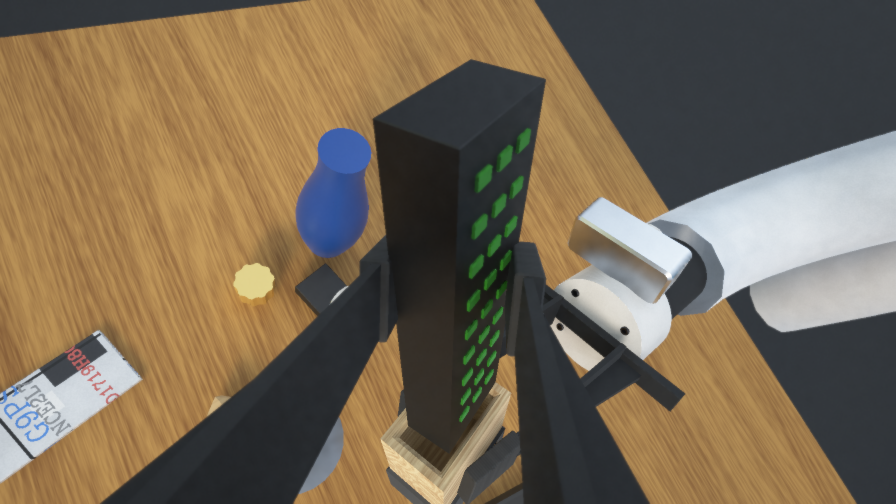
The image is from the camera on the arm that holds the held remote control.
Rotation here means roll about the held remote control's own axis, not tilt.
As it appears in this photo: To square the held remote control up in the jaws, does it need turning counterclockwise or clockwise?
Counterclockwise
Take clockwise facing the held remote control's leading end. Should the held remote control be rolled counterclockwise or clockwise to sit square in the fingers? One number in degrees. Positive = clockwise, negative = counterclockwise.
+26
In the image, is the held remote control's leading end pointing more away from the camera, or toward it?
Away
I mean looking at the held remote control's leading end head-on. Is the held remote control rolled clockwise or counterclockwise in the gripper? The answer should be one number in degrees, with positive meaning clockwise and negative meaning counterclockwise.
-26
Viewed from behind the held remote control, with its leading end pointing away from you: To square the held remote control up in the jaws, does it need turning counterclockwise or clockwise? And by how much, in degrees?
26° counterclockwise
